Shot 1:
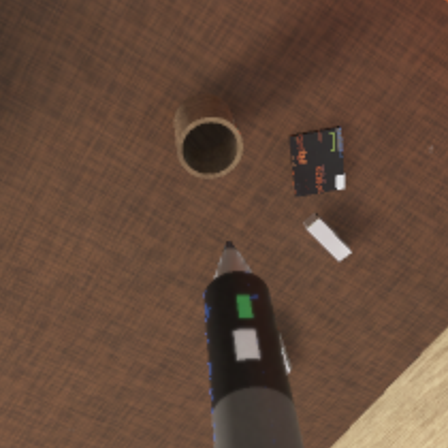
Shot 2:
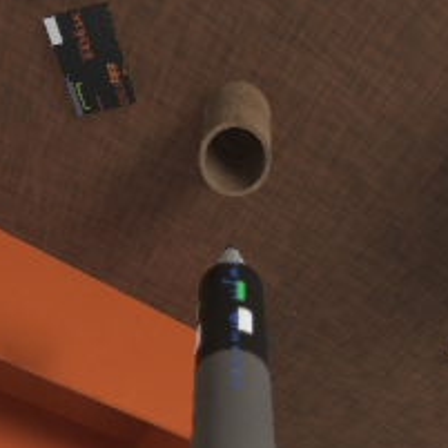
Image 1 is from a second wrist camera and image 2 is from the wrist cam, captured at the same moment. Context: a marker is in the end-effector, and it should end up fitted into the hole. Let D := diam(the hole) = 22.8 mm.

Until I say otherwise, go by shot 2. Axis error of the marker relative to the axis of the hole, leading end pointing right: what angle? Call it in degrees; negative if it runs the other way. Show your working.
Leading end at (230, 246)
50 mm back along its center line: (231, 345)
If it were straight, that would be at (224, 358)
The difference has a component of 6.0 px right
At about 3.95 px/mm, that's 6.0 / 3.95 = 1.5 mm
Its rear end leans asin(1.5 / 50) = 2° that way, so its leading end points left
Final answer: -2
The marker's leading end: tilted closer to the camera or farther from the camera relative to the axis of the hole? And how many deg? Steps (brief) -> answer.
If it were straight, the marker would be seen about 32° from end-on
It's seen about 27° from end-on
Its rear end leans 32 - 27 = 5° closer to the camera, so its leading end points farther from the camera
Final answer: farther, 5°
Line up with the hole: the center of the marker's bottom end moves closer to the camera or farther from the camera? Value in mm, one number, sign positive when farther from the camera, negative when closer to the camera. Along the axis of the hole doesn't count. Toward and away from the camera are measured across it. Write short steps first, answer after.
Shot 2: leading end at (230, 246), hole at (235, 160)
Shot 1: leading end at (228, 243), hole at (210, 148)
Let g be the gap along the axis, d the offset away from shot 2's camera, and s the offset to the right in shot 2
s ≈ -0.2 mm
In shot 2 it looks 22.6 mm out along the axis: 0.43 g + 0.9 d = 22.6
In shot 1 it looks 29.7 mm out along the axis: 0.37 g - 0.88 d - 0.3 s = 29.7
Solving: g = 65.5 mm, d = -6.2 mm
Final answer: 6.2
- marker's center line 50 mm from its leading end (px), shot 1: (246, 365)
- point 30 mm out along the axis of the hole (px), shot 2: (233, 203)
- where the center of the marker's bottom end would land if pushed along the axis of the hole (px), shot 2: (235, 143)
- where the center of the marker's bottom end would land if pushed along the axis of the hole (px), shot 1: (209, 162)
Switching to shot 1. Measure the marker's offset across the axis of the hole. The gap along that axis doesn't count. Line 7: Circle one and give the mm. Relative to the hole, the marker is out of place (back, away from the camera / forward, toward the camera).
Back, away from the camera, 5.7 mm
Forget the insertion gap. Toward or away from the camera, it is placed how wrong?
Too far away from the camera
